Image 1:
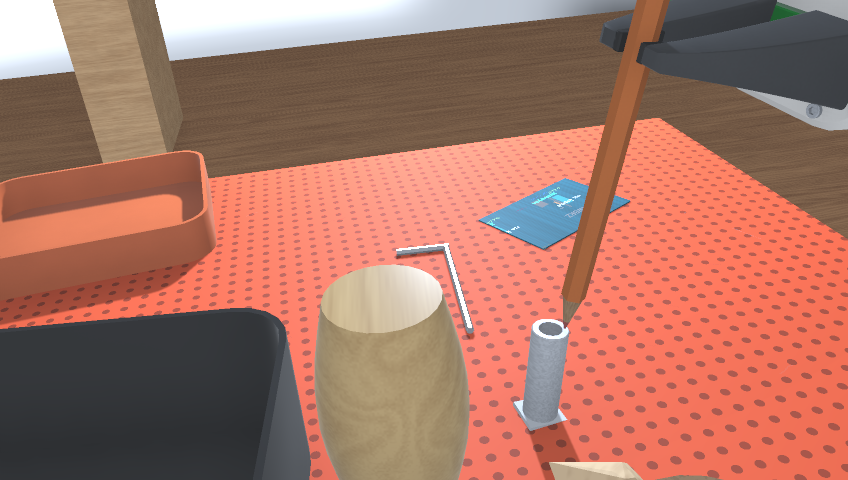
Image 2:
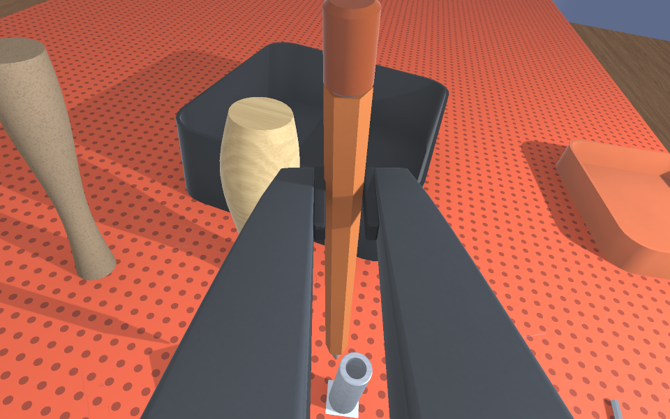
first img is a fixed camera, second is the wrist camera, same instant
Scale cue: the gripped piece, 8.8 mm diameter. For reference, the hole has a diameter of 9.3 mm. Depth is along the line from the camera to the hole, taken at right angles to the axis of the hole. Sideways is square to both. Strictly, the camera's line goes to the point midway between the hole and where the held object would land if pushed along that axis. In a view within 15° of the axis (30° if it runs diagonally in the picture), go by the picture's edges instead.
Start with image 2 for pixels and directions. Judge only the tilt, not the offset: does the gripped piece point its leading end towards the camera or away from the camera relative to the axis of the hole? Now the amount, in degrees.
Away, 4 deg
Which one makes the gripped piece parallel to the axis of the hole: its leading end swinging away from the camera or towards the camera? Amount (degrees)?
Towards, 4 deg
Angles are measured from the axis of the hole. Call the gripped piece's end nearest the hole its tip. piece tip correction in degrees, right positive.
-5
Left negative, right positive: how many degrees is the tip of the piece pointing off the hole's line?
5°
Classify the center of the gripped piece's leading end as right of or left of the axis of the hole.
Left
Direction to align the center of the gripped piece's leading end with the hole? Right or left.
Right
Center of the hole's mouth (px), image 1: (550, 328)
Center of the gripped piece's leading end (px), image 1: (564, 328)
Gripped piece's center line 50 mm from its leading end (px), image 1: (595, 213)
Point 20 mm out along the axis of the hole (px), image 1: (556, 284)
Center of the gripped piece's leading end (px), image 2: (335, 358)
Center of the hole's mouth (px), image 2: (356, 368)
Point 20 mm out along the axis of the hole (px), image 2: (364, 349)
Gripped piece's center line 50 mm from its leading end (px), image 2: (338, 304)
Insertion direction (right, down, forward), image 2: [-0.11, 0.67, 0.73]
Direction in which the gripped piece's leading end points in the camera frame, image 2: [0.00, 0.65, 0.76]
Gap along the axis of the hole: 7.0 mm
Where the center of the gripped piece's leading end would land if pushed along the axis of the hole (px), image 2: (333, 364)
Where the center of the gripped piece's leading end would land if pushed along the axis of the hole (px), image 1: (562, 343)
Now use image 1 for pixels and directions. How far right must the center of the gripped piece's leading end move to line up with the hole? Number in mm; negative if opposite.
-5.1
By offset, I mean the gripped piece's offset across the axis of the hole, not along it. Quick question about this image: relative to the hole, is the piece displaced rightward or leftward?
It's displaced rightward.
